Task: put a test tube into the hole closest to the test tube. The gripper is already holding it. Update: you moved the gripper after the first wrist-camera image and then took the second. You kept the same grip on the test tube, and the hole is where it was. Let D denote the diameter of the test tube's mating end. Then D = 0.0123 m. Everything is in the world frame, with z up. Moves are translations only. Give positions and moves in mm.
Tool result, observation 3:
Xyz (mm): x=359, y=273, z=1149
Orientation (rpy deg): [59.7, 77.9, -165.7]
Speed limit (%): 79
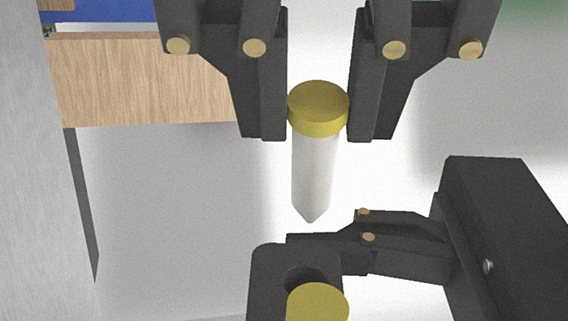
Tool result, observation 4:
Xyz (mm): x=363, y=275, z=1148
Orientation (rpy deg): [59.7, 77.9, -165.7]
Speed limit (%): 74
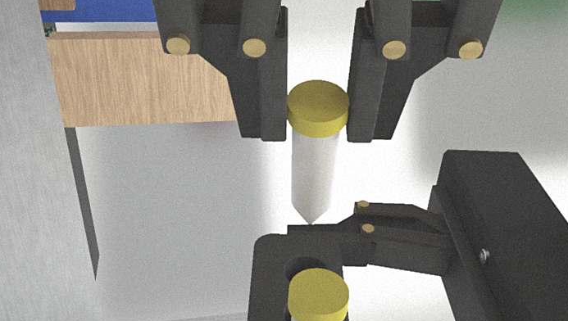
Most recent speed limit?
74%

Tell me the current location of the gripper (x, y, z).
x=363, y=275, z=1148
